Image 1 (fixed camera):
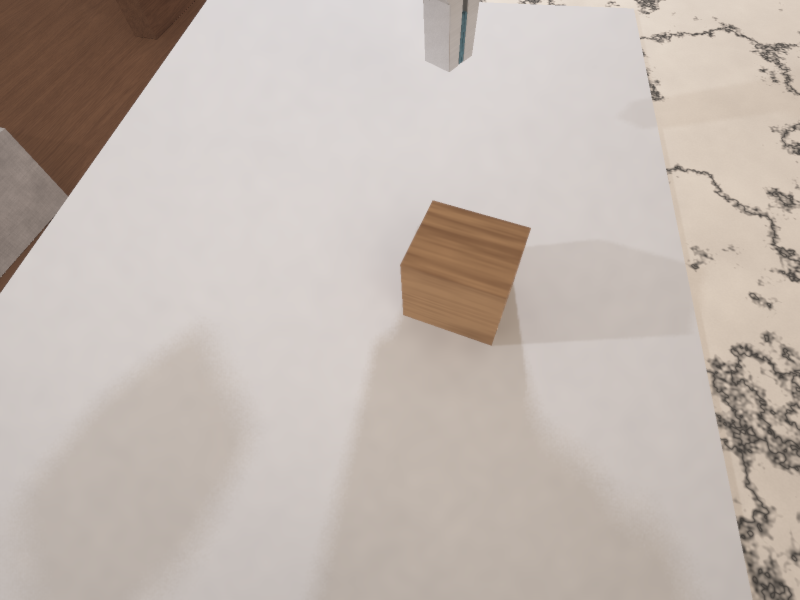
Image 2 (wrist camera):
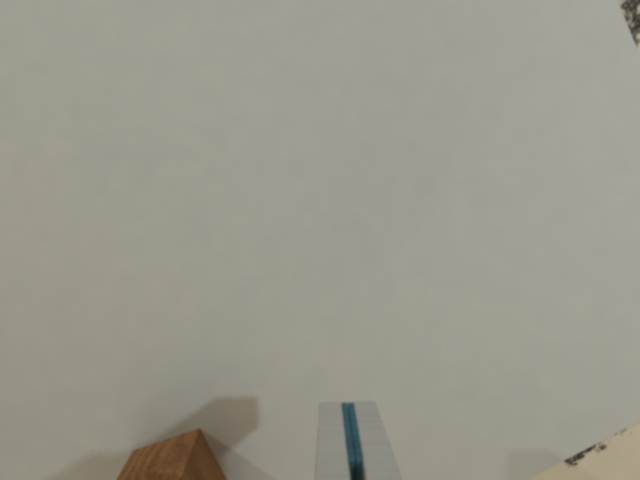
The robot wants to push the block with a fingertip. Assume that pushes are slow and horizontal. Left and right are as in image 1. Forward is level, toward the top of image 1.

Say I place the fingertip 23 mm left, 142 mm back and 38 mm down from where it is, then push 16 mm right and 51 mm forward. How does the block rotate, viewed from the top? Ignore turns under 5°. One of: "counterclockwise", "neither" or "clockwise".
clockwise
